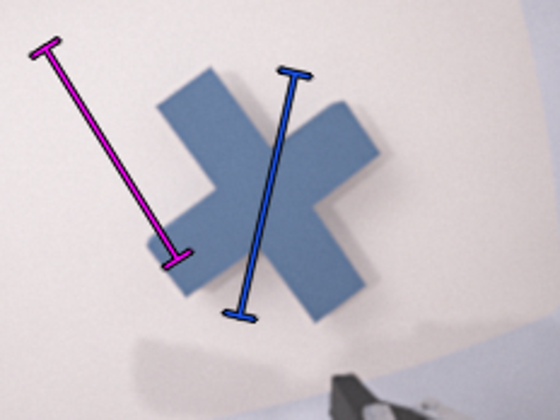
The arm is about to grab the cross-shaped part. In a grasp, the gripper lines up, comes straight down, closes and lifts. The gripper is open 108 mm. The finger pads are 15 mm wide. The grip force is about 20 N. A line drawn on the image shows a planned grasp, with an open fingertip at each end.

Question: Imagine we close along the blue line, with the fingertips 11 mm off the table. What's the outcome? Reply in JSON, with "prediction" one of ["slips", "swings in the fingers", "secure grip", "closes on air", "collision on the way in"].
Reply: {"prediction": "secure grip"}
